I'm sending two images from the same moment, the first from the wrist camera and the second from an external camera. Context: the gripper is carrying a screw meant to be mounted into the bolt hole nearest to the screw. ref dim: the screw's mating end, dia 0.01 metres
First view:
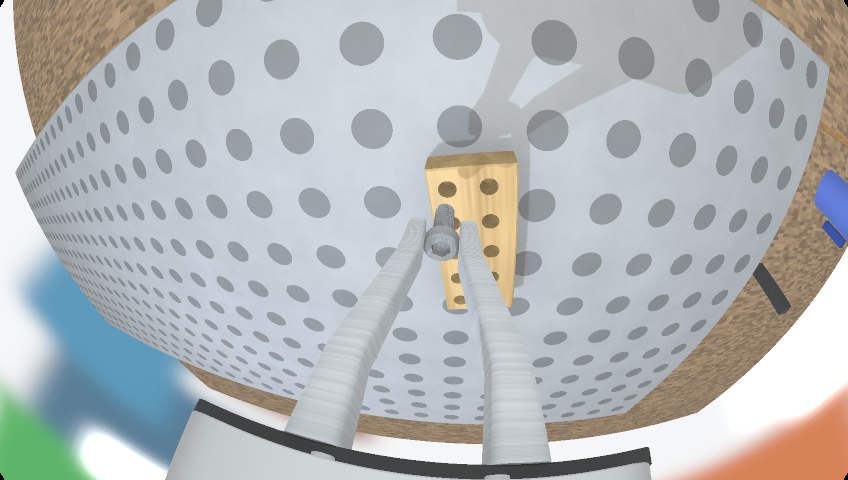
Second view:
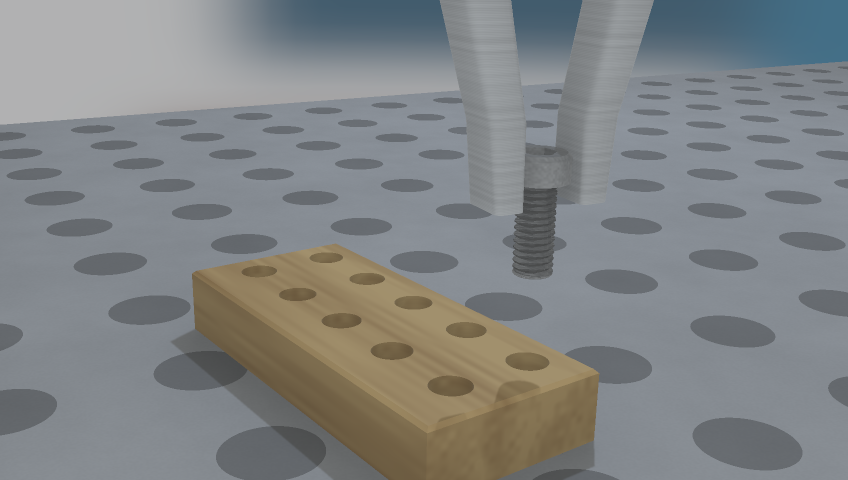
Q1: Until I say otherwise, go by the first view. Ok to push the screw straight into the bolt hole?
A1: Yes. It's lined up and straight, so push it straight in.
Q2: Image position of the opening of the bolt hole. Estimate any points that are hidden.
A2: (447, 189)
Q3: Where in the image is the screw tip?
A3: (445, 211)
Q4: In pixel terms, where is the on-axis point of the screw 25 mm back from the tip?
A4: (441, 242)
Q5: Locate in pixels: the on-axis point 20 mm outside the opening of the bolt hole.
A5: (445, 208)
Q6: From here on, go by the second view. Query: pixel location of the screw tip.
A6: (532, 273)
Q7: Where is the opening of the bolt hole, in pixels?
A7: (527, 361)
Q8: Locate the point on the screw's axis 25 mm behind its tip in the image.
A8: (537, 171)
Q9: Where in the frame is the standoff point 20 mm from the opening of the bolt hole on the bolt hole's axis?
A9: (531, 285)
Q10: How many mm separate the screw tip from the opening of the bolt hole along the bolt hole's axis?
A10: 23.1 mm
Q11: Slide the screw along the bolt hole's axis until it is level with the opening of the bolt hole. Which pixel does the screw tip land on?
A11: (527, 361)
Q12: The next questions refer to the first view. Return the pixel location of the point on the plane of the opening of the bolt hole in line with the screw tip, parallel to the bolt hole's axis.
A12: (447, 189)
